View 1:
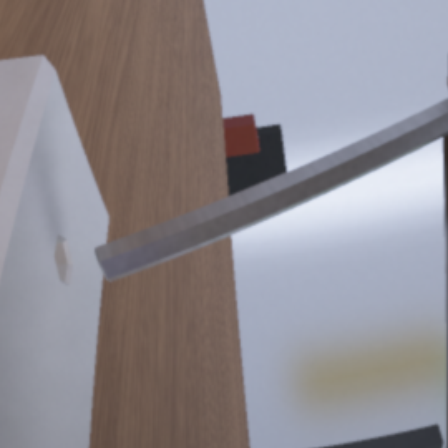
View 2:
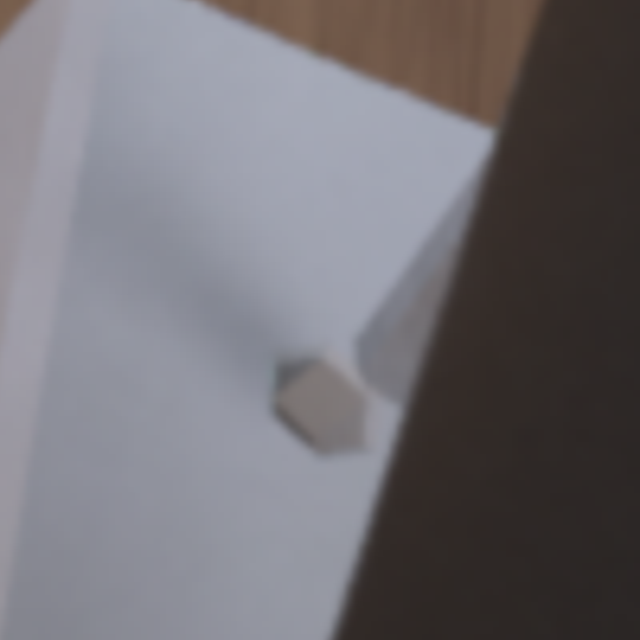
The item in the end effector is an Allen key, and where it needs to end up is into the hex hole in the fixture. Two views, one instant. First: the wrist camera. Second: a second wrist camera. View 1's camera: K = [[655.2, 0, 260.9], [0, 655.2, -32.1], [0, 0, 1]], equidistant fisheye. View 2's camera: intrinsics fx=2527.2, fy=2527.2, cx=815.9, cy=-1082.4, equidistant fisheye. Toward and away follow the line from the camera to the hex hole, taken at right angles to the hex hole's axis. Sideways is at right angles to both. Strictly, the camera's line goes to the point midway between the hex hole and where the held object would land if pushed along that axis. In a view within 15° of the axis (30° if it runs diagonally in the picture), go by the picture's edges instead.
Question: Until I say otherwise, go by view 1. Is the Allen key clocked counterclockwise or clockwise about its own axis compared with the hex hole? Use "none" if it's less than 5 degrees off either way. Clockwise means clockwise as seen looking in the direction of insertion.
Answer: none
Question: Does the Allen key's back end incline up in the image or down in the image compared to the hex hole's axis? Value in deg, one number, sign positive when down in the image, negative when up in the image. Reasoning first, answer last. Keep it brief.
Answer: Tip at (100, 265)
30 mm back along its center line: (347, 164)
If it were straight, that would be at (380, 228)
The difference has a component of 70.6 px up in the image
At about 8.86 px/mm, that's 70.6 / 8.86 = 8.0 mm
Its back end leans asin(8.0 / 30) = 15° that way, so its tip points down in the image
=> -15
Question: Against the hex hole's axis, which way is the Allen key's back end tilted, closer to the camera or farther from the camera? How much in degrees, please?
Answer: 11 degrees farther
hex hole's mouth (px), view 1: (63, 260)
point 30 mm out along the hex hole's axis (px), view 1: (343, 227)
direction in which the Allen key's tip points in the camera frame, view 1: [-0.90, 0.30, -0.30]
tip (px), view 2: (392, 377)
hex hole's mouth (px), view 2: (325, 401)
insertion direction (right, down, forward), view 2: [-0.60, 0.74, 0.30]
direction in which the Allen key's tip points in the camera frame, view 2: [-0.53, 0.85, 0.01]
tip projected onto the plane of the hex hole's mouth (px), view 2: (345, 414)
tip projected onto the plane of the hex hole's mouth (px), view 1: (66, 267)
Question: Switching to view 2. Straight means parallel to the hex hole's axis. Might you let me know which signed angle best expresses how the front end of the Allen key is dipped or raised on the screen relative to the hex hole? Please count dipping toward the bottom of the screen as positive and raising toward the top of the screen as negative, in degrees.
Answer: +13°
